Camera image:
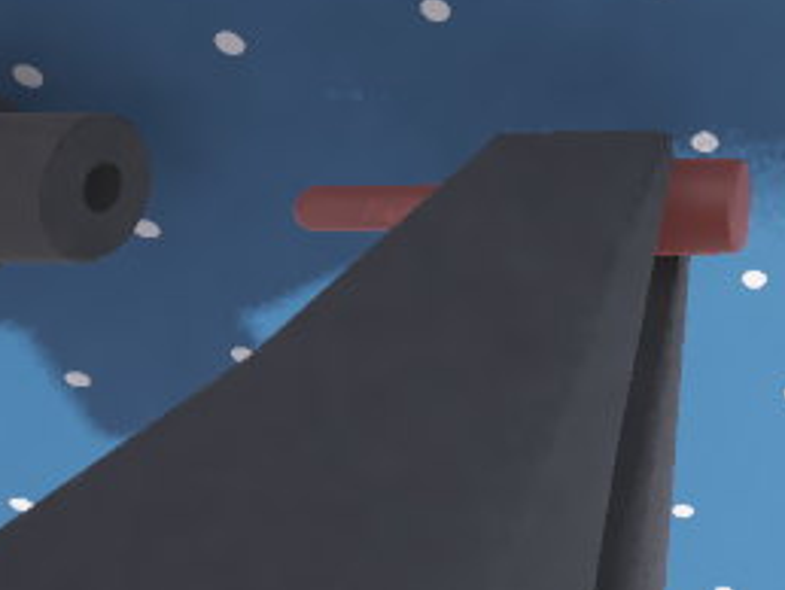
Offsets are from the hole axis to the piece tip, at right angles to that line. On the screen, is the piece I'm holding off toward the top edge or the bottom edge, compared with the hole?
bottom
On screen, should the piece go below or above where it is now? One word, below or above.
above
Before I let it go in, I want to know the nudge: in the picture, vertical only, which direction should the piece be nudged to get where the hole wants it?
Up
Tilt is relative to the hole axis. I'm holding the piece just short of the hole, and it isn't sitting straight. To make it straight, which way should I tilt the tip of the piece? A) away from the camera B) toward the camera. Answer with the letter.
B
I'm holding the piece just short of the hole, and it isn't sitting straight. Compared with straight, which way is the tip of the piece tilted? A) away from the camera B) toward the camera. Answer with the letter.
A
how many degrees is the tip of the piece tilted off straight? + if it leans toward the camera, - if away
-3°
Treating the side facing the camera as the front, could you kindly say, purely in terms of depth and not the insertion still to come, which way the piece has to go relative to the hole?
Toward the front
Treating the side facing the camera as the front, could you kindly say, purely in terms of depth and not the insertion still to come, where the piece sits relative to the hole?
Behind it
